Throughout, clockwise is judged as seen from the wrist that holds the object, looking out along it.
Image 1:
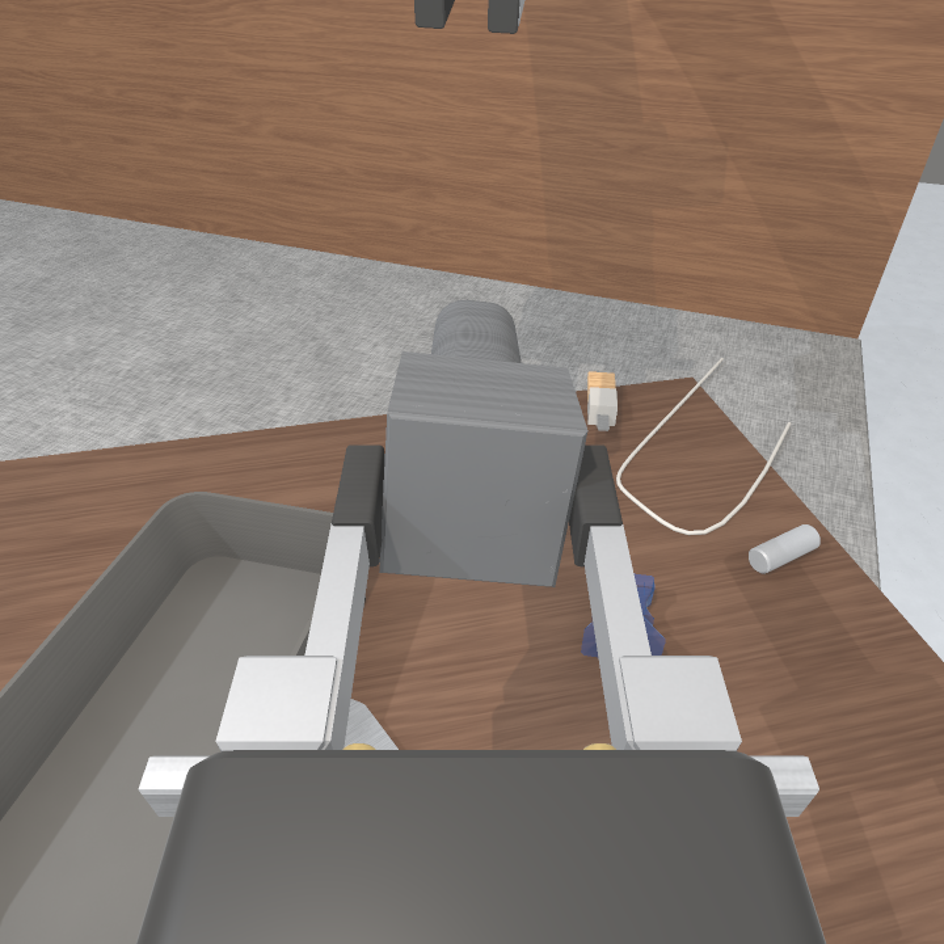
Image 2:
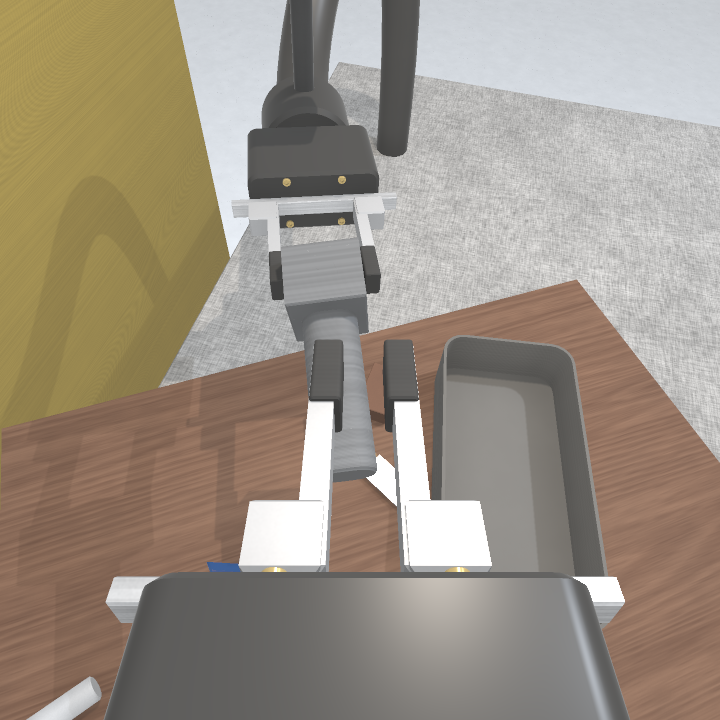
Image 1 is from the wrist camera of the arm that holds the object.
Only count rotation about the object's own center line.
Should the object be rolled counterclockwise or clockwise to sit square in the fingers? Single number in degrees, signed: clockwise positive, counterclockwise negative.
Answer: -6
